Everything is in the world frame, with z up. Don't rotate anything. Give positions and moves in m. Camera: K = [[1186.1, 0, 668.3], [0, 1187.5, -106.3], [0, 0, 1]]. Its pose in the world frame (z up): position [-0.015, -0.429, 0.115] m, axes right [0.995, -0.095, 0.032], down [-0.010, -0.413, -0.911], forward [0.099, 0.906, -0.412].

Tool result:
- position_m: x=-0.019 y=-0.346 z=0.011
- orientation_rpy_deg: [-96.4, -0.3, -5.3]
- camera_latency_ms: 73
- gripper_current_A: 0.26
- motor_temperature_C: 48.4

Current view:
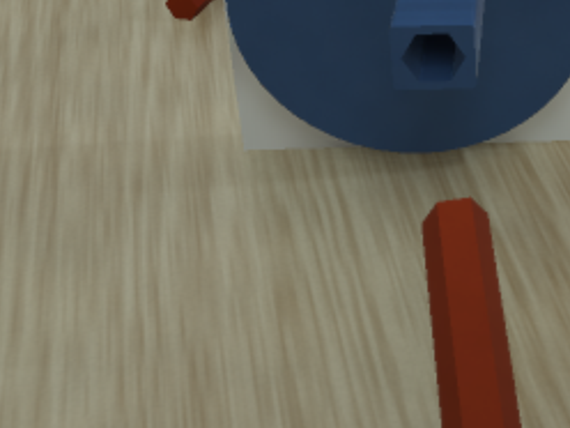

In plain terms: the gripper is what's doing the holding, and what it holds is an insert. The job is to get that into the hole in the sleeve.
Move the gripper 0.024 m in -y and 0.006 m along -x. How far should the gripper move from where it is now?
x=-0.006 y=-0.024 z=0.000
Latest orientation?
[-96.4, -0.3, -5.3]
